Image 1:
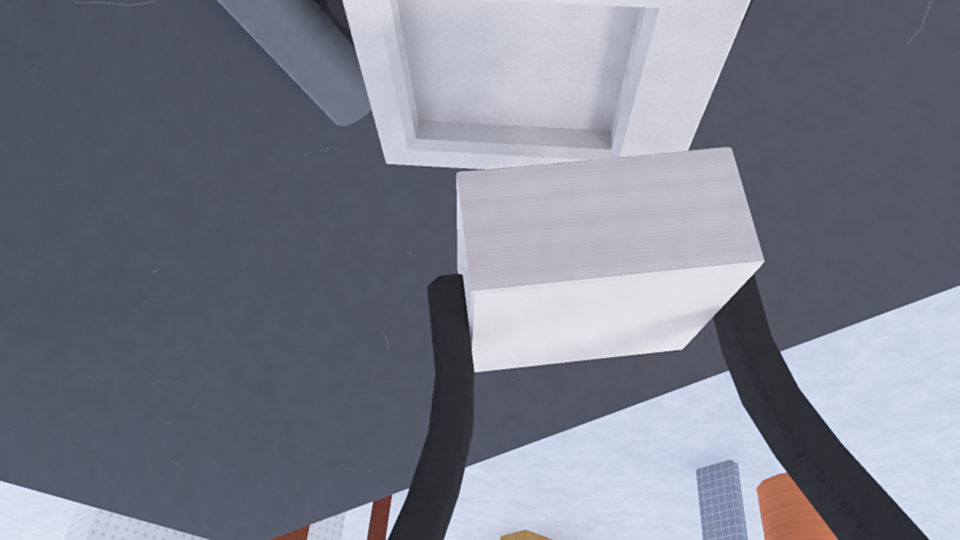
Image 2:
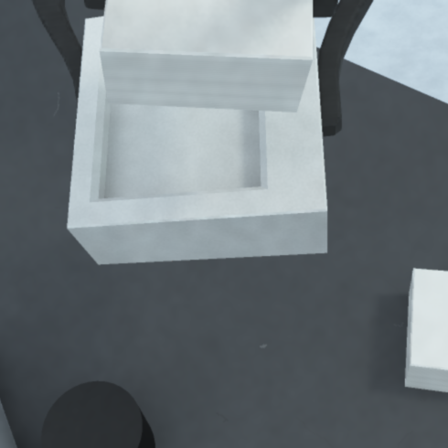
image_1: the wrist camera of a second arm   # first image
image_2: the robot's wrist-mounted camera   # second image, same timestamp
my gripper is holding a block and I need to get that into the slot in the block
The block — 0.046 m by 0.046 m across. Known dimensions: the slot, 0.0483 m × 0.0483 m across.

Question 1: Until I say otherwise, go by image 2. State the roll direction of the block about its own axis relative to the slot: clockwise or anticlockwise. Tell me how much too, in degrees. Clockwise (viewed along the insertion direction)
Clockwise, 3°

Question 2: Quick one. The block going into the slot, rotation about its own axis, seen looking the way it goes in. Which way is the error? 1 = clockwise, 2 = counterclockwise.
1

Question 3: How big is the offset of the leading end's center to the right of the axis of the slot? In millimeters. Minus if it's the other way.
14

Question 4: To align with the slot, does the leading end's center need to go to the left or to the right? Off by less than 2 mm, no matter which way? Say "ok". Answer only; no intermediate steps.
Left

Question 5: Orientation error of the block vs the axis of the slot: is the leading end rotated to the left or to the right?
Left

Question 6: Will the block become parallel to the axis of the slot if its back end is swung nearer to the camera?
No

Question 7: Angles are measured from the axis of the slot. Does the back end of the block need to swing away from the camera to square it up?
Yes
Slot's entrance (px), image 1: x=513, y=90
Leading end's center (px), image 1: x=575, y=220
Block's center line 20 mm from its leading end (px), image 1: x=593, y=318
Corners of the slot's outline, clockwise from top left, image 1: x=387, y=3, x=646, y=15, x=611, y=156, x=414, y=145
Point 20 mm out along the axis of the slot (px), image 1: x=507, y=169
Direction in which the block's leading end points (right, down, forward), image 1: [-0.12, -0.92, 0.38]
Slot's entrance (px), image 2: x=177, y=118
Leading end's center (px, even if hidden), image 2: x=206, y=31
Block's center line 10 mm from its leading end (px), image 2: x=207, y=5
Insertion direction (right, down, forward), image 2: [0.25, 0.37, 0.90]
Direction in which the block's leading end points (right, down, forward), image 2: [0.05, 0.36, 0.93]
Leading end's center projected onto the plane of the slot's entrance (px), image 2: x=223, y=103
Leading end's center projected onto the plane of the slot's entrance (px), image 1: x=580, y=82

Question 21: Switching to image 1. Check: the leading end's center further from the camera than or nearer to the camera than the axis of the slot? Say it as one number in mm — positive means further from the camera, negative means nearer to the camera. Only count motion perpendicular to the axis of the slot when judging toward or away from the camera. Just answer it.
-3

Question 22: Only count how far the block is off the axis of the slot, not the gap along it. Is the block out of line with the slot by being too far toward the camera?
Yes
